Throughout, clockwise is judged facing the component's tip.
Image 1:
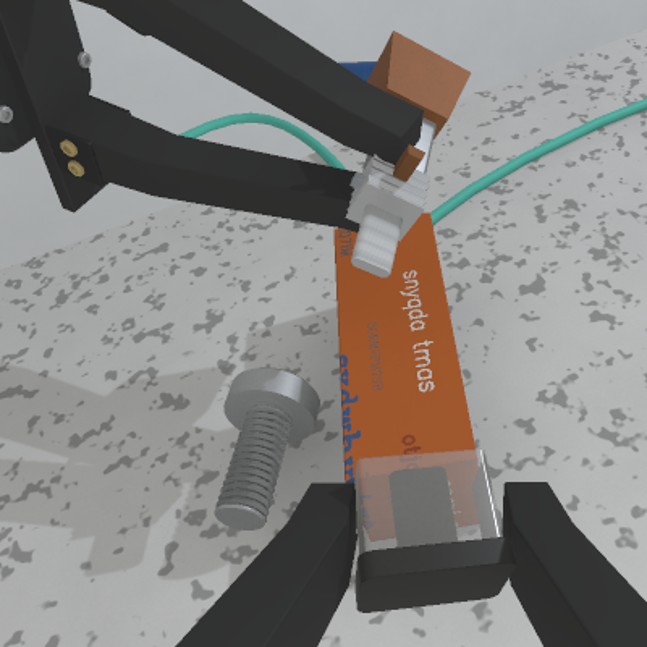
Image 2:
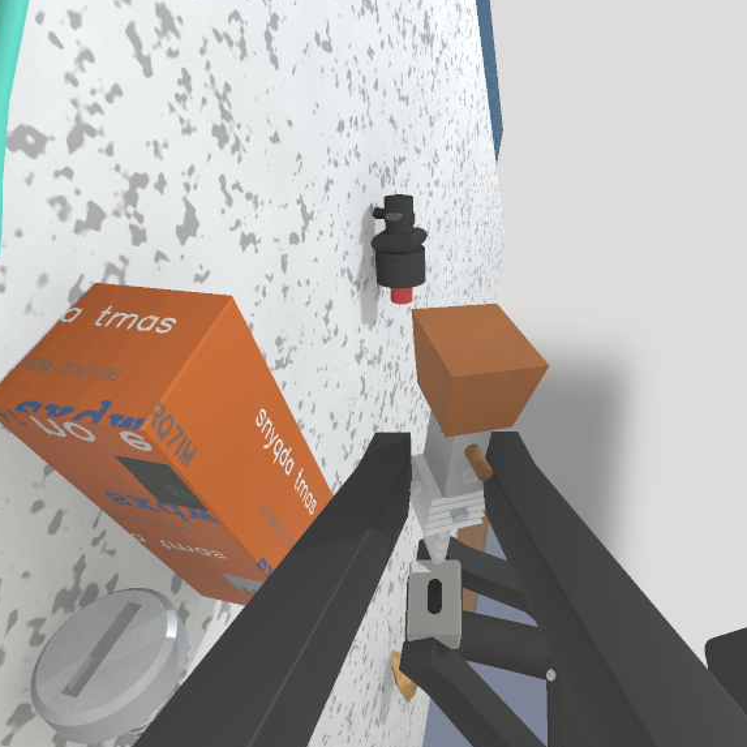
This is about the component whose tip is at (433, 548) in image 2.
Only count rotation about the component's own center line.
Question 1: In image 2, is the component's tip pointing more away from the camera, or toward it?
away
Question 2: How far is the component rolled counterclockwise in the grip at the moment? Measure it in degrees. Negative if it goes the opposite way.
-21
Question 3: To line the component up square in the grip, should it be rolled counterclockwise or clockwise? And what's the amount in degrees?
21 deg counterclockwise
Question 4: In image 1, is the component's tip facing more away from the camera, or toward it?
toward
